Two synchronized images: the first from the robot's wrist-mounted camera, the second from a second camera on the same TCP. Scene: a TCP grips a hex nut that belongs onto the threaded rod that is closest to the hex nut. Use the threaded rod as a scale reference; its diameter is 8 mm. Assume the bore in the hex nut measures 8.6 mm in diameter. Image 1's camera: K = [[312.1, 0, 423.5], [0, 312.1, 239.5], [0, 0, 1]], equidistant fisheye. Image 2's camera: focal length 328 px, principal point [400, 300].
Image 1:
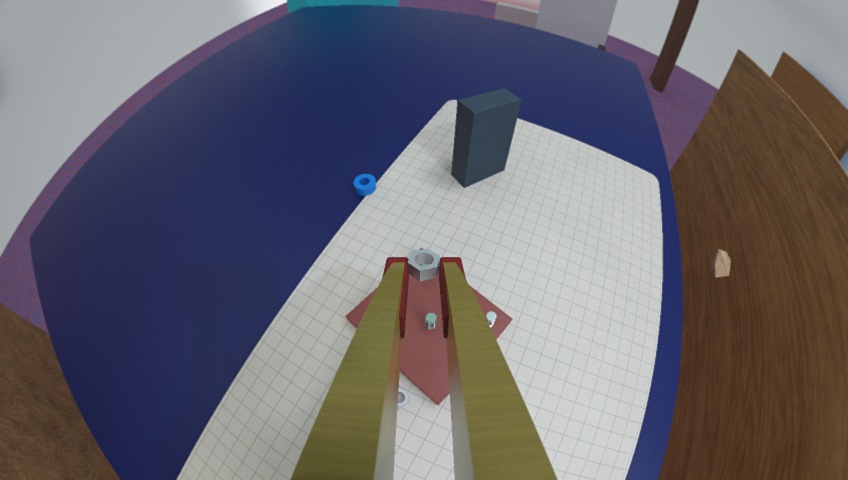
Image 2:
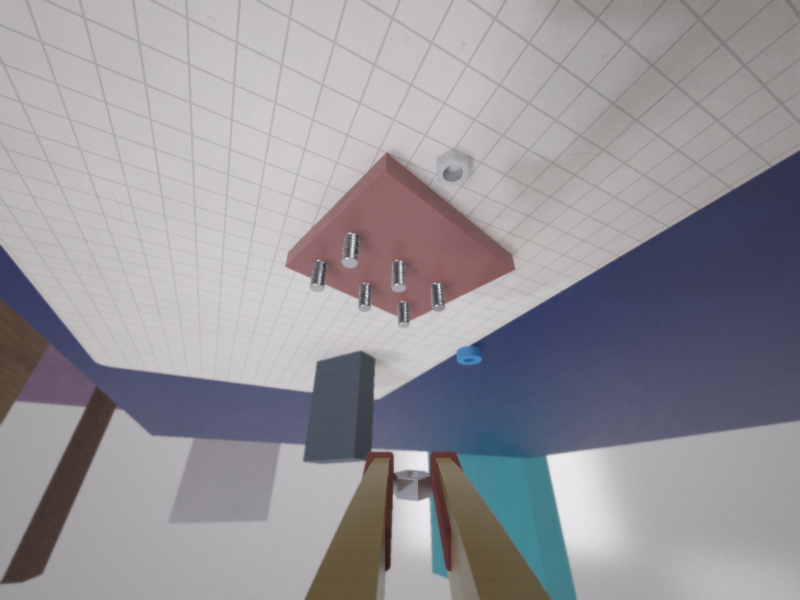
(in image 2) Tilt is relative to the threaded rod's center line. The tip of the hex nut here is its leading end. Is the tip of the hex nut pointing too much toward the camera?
Yes

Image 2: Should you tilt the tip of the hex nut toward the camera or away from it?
away

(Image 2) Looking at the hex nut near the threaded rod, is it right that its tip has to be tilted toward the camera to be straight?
No

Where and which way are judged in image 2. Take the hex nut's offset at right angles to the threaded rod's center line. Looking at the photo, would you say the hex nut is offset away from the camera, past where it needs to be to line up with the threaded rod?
No

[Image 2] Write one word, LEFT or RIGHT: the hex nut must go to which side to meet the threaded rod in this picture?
LEFT

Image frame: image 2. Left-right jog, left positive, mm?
5.3 mm
